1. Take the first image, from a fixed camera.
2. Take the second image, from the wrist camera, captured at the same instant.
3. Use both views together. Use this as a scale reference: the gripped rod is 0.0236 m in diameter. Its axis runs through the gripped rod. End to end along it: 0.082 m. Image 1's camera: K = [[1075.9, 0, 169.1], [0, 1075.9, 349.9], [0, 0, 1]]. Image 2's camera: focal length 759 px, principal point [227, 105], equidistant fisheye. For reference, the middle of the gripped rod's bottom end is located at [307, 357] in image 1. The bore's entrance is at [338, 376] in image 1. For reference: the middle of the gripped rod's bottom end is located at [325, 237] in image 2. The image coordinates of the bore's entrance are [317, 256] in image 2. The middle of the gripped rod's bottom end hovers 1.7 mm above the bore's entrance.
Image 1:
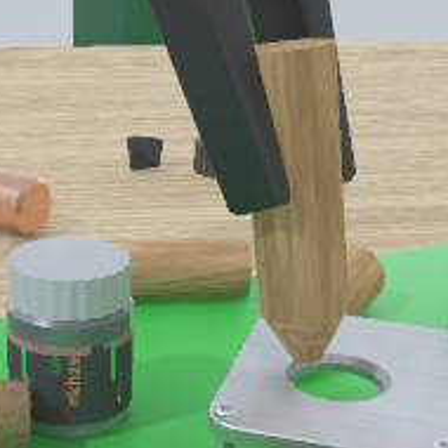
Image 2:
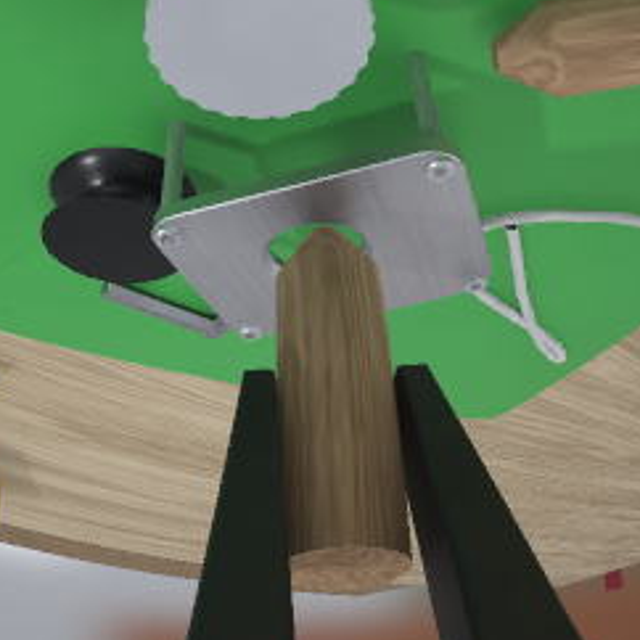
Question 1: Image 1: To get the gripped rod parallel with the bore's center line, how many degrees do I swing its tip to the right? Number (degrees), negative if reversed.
-9
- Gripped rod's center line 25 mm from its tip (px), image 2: [330, 319]
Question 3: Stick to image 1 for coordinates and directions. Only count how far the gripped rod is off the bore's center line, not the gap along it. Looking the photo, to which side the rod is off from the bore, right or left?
Left
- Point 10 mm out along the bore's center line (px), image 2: [319, 290]
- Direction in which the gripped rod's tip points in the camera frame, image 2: [0.04, -0.58, 0.81]
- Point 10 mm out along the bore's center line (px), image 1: [342, 342]
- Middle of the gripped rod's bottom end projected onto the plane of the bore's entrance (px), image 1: [306, 363]
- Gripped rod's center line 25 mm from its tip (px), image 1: [301, 269]
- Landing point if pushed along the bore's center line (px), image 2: [324, 231]
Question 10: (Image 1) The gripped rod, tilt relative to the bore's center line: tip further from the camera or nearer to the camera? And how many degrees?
4° nearer
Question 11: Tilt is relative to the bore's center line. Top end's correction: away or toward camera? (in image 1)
toward
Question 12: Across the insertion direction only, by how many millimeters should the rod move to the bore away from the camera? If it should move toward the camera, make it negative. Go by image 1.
-6.0 mm
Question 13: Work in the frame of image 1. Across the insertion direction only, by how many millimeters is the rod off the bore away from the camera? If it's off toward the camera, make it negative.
+6.0 mm
